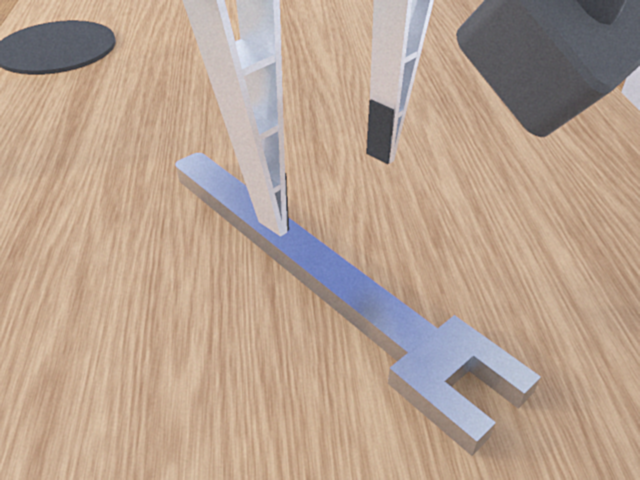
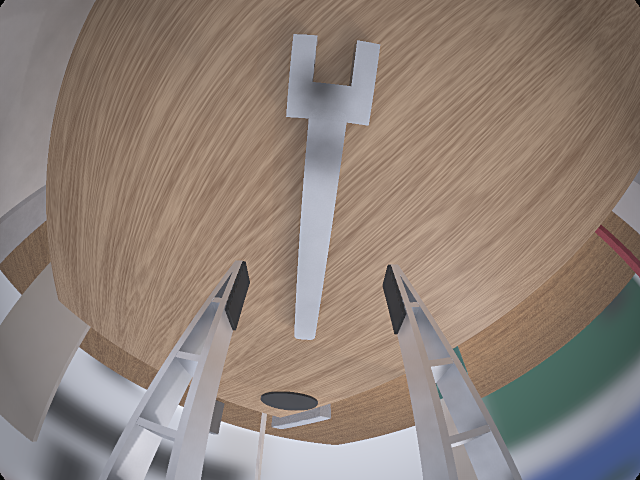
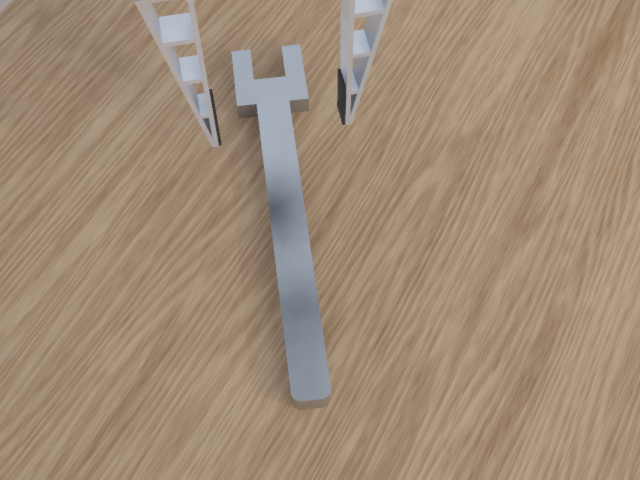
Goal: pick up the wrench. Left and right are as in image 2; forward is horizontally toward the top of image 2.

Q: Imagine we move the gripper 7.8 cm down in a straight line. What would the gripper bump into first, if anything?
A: The table
